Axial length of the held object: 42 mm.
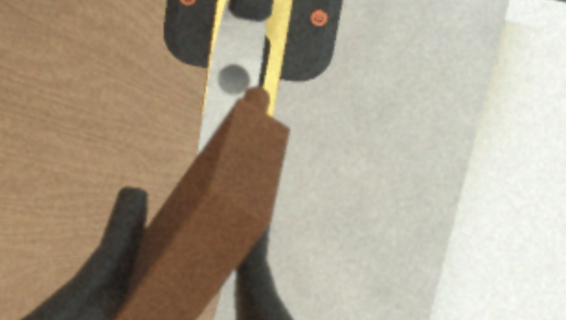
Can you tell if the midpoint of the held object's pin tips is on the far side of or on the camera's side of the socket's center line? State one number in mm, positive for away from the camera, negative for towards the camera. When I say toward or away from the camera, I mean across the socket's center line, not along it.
-2.1

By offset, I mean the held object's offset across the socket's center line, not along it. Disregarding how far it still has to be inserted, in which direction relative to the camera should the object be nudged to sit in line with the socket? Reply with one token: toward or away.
away

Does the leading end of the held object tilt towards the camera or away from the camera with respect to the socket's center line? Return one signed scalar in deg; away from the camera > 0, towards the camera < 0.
-4

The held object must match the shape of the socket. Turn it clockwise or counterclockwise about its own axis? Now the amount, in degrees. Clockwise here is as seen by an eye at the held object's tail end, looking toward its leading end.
Counterclockwise, 24°

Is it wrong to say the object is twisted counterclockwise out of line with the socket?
Yes

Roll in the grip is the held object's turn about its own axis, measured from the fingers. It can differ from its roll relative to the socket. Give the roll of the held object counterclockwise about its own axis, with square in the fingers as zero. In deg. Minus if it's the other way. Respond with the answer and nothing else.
-29

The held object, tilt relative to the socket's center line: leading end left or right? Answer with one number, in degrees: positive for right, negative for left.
3

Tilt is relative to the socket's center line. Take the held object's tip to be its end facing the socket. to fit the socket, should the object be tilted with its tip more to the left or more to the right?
left

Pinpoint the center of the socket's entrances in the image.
[224, 141]

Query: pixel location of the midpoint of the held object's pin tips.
[220, 148]

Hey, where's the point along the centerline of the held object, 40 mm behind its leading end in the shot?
[175, 287]

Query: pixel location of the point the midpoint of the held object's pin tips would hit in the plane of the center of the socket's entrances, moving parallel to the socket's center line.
[223, 130]
